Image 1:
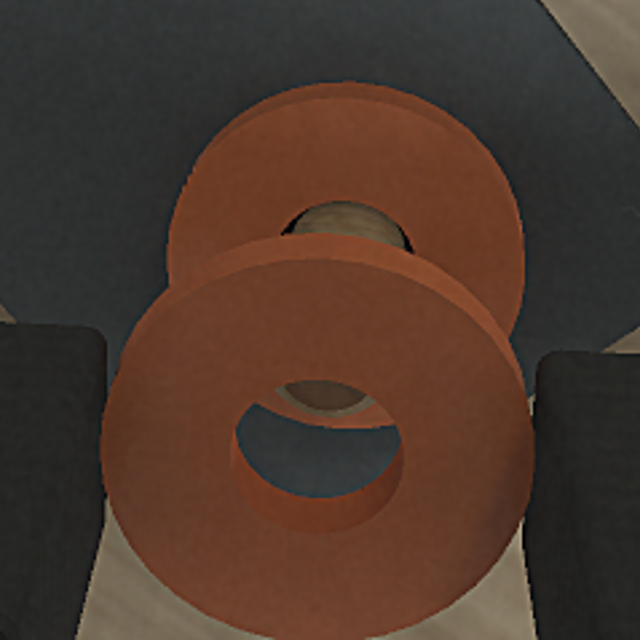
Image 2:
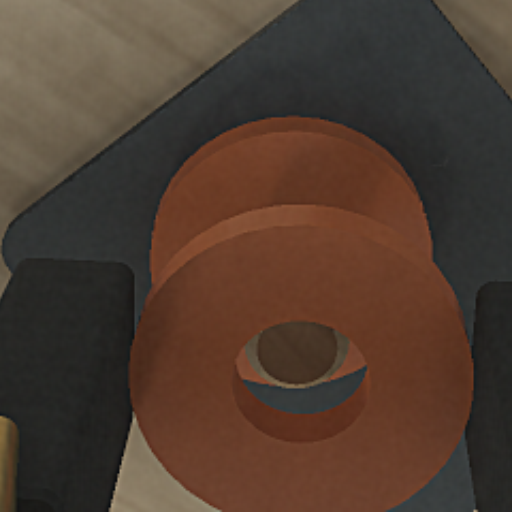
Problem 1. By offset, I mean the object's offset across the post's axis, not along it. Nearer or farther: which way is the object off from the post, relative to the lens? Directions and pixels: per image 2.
Nearer
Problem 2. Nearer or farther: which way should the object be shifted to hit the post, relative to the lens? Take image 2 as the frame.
Farther
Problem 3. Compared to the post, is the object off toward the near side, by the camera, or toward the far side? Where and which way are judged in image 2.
Toward the near side, 2 mm.
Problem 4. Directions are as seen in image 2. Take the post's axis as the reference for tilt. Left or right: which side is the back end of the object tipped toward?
Left
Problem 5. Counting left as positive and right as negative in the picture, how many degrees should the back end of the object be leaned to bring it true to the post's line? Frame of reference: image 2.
-4°
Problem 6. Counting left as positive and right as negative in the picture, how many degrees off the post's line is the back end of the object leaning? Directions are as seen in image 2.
4°
